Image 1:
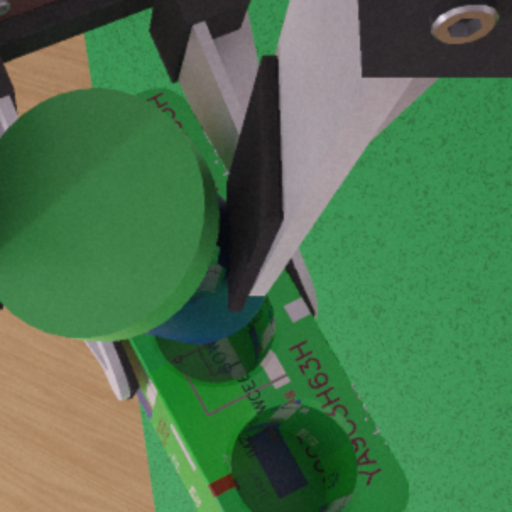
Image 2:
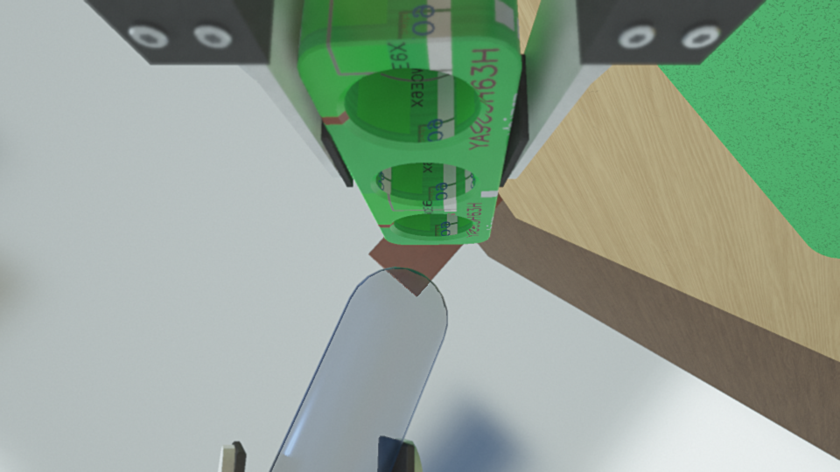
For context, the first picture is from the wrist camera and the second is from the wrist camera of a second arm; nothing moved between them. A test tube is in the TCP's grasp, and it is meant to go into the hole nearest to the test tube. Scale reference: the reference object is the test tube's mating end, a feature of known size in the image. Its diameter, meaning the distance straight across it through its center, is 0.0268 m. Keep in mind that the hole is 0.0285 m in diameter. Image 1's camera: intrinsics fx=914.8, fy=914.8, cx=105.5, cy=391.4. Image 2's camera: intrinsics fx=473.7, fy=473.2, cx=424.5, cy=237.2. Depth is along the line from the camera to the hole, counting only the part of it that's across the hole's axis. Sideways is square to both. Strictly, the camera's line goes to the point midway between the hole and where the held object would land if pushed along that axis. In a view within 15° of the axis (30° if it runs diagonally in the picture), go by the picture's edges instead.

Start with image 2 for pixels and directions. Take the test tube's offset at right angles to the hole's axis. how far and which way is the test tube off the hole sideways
2 mm left

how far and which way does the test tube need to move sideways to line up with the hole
2 mm right

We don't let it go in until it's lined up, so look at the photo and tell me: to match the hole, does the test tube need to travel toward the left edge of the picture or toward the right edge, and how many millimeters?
Toward the right edge, 2 mm

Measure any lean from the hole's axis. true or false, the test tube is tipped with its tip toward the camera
true

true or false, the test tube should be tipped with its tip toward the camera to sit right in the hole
false

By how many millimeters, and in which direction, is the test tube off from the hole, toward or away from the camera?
2 mm toward the camera

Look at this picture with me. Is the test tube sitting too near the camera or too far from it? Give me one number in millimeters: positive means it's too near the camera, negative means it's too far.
+2 mm

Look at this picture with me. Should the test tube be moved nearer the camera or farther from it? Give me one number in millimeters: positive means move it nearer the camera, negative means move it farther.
-2 mm

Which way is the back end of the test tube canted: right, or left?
It's canted left.

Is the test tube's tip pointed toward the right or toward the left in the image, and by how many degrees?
Toward the right, 22°
